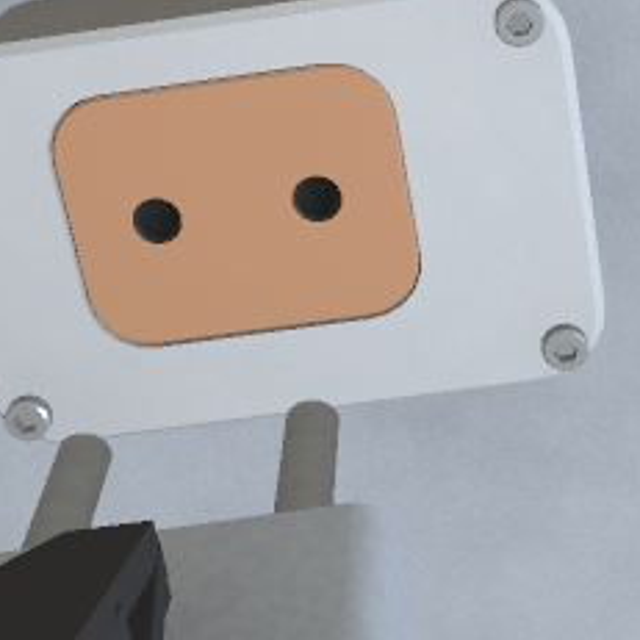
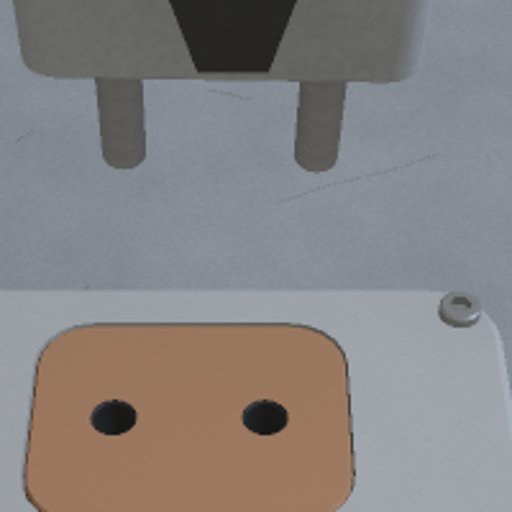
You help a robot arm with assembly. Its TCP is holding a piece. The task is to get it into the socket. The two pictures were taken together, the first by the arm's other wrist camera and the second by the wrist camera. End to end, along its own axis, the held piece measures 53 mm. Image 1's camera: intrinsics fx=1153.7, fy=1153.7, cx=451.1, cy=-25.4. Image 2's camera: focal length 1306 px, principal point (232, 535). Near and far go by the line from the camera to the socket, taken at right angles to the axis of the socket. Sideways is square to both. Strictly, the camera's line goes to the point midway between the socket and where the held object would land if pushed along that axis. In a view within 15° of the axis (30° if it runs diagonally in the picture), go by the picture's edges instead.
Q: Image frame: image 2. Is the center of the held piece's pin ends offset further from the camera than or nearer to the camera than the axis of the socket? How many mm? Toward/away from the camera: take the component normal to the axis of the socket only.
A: 0.9 mm nearer
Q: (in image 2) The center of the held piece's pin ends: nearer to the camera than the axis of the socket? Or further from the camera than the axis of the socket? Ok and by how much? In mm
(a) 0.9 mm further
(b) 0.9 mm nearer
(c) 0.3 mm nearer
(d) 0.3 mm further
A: b
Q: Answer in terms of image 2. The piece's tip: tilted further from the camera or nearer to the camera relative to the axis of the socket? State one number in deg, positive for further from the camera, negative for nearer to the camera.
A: 7.2
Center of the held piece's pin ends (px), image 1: (199, 432)
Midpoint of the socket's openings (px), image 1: (237, 210)
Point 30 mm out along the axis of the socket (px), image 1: (178, 357)
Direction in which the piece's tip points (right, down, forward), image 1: [-0.04, -0.37, 0.93]
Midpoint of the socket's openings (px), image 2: (189, 417)
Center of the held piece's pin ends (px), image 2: (220, 158)
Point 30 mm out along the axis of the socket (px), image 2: (181, 234)
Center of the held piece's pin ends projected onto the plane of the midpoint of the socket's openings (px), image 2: (222, 422)
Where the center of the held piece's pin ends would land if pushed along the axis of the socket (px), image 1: (273, 211)
